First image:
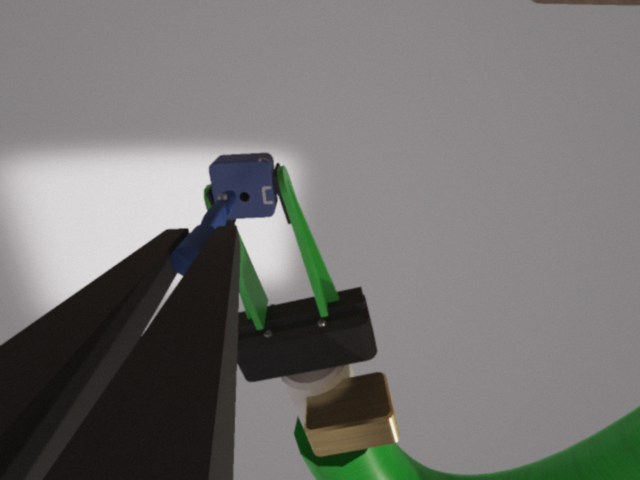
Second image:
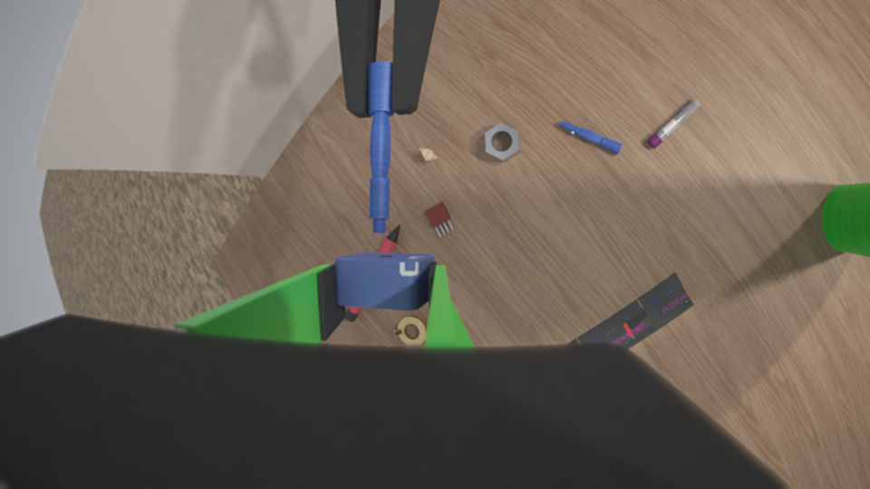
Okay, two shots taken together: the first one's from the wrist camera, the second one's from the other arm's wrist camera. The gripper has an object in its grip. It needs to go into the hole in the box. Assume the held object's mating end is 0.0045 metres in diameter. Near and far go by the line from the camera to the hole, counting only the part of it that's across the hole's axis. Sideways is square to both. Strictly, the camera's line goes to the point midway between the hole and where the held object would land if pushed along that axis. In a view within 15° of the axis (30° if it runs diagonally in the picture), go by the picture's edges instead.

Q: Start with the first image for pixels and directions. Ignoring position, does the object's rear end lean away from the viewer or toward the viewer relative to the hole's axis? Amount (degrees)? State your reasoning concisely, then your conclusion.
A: Tip at (231,194)
50 mm back along its center line: (200,243)
If it were straight, that would be at (200,243)
The difference has a component of 0.0 px away from the viewer
At about 2.52 px/mm, that's 0.0 / 2.52 = 0.0 mm
Its rear end leans asin(0.0 / 50) = 0° that way
Answer: 0°

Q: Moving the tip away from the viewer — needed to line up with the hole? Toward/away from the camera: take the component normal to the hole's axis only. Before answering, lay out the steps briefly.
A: The first image: tip at (231,194), hole at (244,197)
The second image: tip at (379,233), hole at (386,256)
Let g be the gap along the axis, d the offset away from the first image's camera, and s the offset to the right in the first image
s ≈ -5.9 mm
In the first image it looks 1.9 mm out along the axis: 0.38 g + 0.92 d + 0.04 s = 1.9
In the second image it looks 8.4 mm out along the axis: 1.0 g - 0.05 d - 0.07 s = 8.4
Solving: g = 7.9 mm, d = -1.0 mm
Answer: yes

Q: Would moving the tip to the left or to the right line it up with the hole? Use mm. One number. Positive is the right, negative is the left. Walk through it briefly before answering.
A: Tip at (231,194), hole at (244,197)
Gap along the axis ≈ 8.0 mm
Pushed straight in, it lands at (234,189)
Its miss has a component of 12.5 px to the left
Scale that way ≈ 2.11 px/mm
Offset = 12.5 / 2.11 = 5.9 mm
Answer: 5.9
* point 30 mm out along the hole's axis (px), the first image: (231,221)
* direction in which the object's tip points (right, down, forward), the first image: [-0.01, -0.45, 0.90]
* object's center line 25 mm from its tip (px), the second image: (380,164)
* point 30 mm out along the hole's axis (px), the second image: (387,170)
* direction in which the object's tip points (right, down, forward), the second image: [-0.01, 1.00, 0.05]
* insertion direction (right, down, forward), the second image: [-0.01, 1.00, 0.05]
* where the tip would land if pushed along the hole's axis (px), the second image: (379,255)

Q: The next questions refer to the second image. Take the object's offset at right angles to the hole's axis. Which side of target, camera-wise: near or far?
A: Far.

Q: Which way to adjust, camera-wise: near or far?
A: Near.
